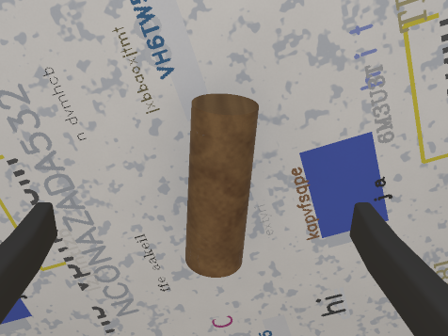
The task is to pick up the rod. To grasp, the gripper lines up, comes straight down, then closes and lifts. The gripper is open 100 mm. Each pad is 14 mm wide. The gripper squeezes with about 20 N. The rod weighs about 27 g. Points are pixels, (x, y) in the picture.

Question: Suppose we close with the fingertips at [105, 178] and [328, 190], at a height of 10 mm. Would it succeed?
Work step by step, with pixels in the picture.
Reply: Way in: clear.
The fingers overlap it by 17 mm from their tips.
Width at the pads: 26 mm
Once gripped, the pads press on it head-on.
Weight: about 27 g
Center of mass: [218, 187], 0 mm horizontally from the middle of where it's gripped
The pads can hold that.
Answer: Yes.
